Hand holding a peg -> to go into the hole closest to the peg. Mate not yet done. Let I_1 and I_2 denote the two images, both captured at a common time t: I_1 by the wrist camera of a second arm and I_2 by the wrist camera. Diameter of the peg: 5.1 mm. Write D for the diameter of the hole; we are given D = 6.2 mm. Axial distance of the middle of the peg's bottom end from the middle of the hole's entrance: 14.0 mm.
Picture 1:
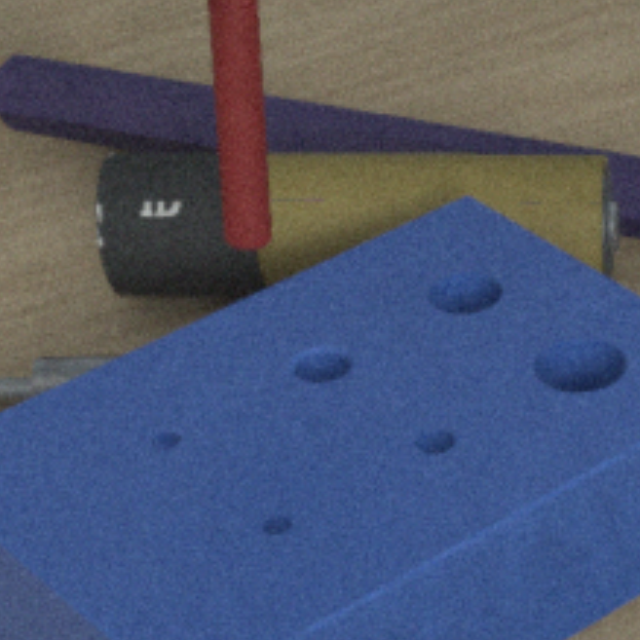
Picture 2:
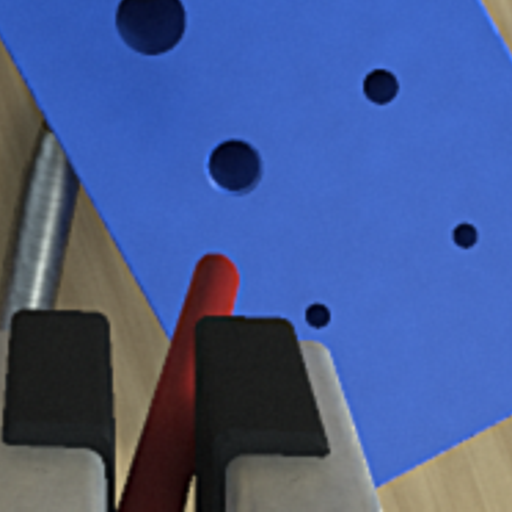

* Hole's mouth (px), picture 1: (321,363)
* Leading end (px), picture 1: (248,245)
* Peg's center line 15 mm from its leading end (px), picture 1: (239,105)
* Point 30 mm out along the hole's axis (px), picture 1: (278,118)
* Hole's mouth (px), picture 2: (234,167)
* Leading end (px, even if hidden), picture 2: (217,274)
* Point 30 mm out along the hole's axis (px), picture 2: (270,310)
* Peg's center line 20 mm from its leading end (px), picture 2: (193,359)
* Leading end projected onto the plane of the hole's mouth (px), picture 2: (204,211)
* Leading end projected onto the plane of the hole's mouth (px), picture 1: (269,353)
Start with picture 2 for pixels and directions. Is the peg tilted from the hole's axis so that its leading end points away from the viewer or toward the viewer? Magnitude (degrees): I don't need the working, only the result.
Away, 10°
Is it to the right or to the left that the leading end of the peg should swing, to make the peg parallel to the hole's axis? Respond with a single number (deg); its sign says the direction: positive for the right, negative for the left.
-11
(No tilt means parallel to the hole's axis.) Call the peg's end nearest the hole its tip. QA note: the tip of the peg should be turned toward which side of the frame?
Left
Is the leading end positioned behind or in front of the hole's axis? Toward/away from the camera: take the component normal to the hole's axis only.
Behind
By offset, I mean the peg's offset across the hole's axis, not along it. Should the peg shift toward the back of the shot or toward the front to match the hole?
Toward the front
